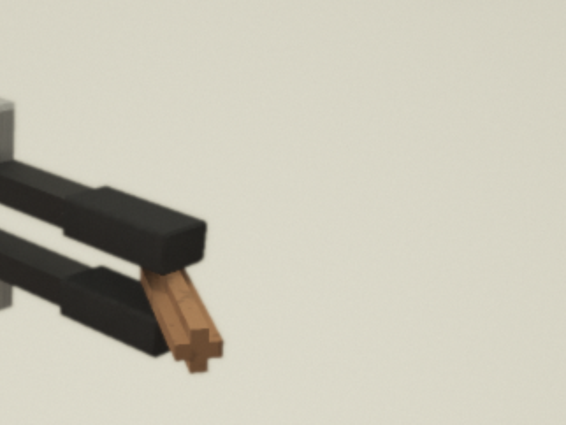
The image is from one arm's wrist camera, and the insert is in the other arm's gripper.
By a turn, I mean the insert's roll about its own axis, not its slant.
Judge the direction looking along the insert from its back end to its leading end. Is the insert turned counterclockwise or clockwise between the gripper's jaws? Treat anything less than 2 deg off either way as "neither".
Clockwise

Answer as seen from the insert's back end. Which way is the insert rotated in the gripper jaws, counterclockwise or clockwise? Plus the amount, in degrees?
5 deg clockwise
